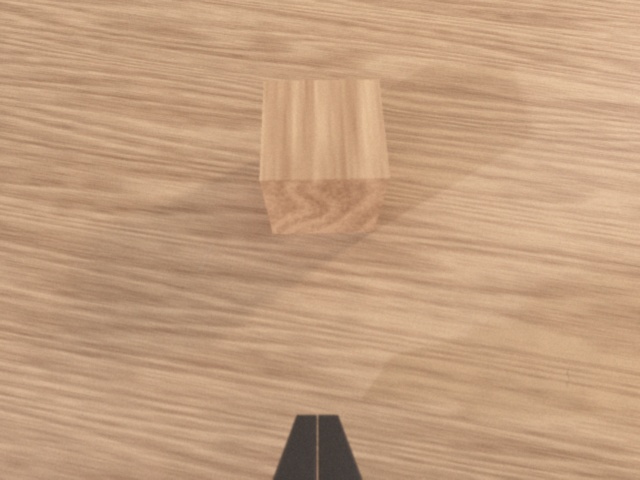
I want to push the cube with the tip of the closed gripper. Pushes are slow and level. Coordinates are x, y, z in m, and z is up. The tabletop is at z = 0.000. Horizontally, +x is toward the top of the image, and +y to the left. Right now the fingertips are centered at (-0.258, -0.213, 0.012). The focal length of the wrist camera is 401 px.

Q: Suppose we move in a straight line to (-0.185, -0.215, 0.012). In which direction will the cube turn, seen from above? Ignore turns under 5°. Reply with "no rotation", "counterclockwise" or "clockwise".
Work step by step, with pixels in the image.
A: The push goes from (317, 426) to (323, 174).
In the image, it goes mostly up.
The center of mass is at (322, 161). Projected to the push's height, it's at (322, 170).
The push's line passes through the center of mass.
Pushing up, through the center of mass, slides it with almost no turn.
Answer: no rotation

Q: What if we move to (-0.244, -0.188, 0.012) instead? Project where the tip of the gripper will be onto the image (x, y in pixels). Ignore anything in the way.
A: (220, 368)

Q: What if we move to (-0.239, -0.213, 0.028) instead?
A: (316, 337)
